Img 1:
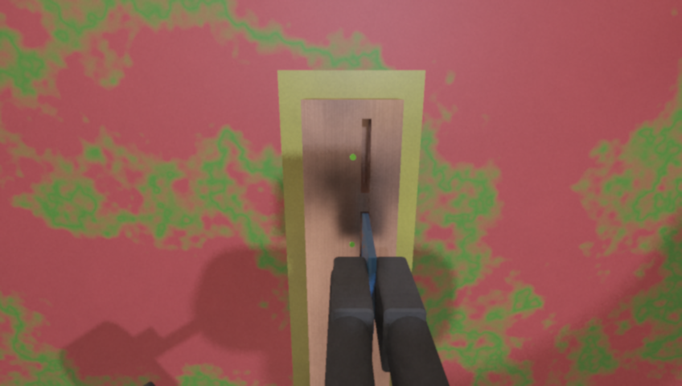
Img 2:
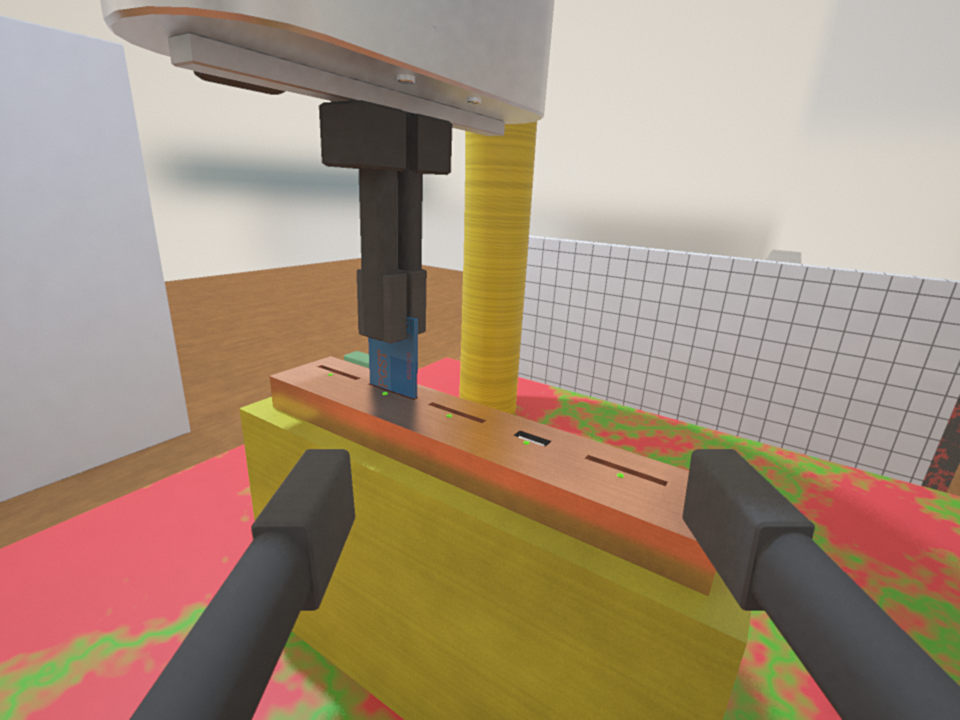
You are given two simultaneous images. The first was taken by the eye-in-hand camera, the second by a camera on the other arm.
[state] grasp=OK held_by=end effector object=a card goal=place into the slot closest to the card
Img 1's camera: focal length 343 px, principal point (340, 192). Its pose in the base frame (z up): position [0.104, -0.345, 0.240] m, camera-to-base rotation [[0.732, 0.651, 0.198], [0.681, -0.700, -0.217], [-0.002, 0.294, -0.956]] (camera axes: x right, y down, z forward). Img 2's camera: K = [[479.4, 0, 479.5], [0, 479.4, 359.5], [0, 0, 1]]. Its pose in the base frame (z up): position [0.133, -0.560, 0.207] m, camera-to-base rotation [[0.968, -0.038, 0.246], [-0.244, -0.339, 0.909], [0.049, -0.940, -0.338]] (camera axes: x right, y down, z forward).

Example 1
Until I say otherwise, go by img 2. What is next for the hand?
It's lined up and straight, so guide it straight in.
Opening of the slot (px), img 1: (364, 244)
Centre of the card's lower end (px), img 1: (364, 244)
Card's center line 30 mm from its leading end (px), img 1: (370, 292)
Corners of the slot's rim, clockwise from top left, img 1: (360, 211), (369, 211), (367, 275), (359, 275)
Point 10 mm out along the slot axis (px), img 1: (366, 257)
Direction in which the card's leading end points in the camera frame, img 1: [0.01, -0.29, 0.96]
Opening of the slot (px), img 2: (392, 390)
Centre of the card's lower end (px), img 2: (393, 390)
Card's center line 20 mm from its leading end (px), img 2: (392, 343)
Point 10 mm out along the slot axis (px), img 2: (392, 367)
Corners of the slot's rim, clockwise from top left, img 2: (367, 384), (372, 381), (418, 397), (413, 400)
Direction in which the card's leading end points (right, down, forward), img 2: [-0.05, 0.94, 0.34]
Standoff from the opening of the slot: 0.2 mm
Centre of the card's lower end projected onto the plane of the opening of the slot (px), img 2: (393, 390)
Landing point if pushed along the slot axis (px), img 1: (364, 244)
